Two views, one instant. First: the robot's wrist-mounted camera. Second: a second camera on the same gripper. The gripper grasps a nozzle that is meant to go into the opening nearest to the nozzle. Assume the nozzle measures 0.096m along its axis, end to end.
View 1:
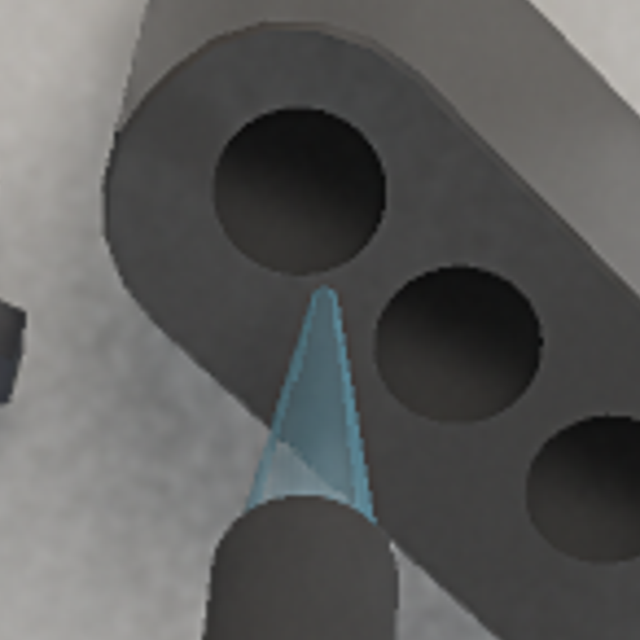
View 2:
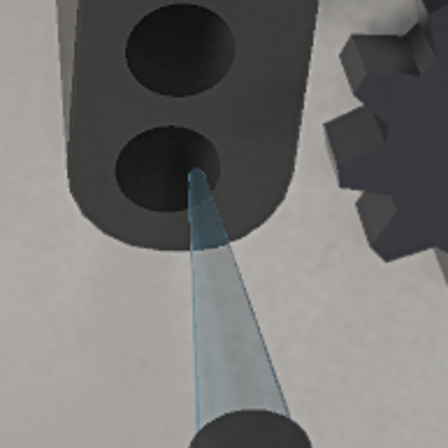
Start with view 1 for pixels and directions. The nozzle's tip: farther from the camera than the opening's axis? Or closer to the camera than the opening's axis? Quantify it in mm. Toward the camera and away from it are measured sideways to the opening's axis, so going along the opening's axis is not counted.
Farther, 4.1 mm
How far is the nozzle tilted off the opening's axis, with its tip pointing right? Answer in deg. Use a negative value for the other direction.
0
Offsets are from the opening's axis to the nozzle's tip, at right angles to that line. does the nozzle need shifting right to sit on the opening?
no
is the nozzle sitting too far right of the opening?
yes
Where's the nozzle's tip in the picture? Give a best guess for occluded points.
(324, 300)
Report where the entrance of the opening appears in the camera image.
(299, 192)
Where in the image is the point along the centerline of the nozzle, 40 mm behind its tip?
(301, 622)
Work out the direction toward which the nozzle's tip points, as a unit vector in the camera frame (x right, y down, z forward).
[0.03, -0.59, 0.80]
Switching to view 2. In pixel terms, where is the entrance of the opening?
(168, 169)
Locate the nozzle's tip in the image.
(196, 175)
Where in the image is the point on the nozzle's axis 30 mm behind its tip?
(239, 403)
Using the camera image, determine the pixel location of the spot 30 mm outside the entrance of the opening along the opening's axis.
(202, 383)
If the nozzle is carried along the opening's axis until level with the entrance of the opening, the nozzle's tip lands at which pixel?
(189, 136)
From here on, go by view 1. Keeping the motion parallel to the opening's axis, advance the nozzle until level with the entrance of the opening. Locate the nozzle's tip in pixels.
(327, 258)
